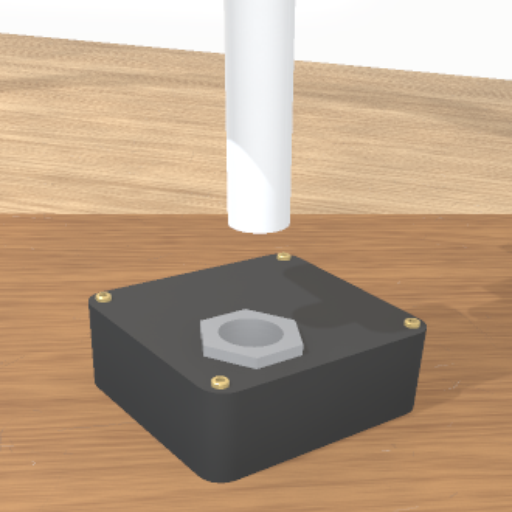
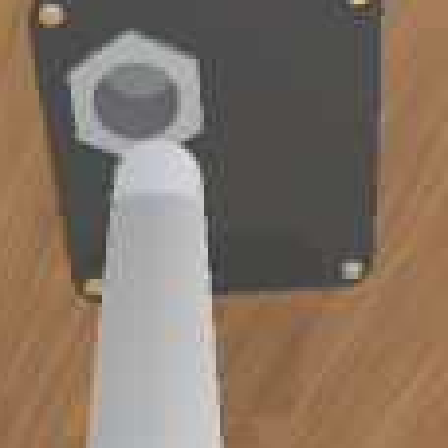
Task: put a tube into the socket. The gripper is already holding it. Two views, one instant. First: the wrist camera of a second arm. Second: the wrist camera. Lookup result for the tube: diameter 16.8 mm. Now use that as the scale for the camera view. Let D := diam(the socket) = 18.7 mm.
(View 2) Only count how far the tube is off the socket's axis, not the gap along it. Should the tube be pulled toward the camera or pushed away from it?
pulled
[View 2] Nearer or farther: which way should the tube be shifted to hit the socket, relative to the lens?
Nearer
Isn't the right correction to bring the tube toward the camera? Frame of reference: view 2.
Yes
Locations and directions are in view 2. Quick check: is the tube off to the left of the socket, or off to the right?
It's off to the right.
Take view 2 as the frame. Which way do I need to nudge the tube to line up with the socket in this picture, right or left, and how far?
Left, 5.2 mm
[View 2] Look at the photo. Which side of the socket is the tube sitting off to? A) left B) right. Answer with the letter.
B
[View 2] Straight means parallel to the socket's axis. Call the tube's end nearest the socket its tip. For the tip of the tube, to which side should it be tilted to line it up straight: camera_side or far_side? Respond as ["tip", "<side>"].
["tip", "camera_side"]
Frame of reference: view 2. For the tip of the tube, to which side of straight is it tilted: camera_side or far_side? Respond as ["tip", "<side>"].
["tip", "far_side"]
